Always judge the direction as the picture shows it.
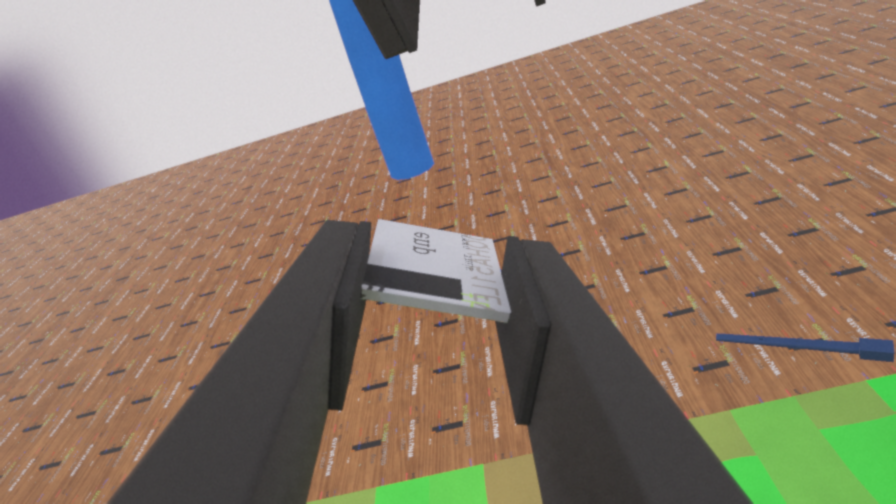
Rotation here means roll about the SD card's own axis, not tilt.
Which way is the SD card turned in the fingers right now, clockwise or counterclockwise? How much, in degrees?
Clockwise, 5 deg
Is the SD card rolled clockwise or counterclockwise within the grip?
Clockwise
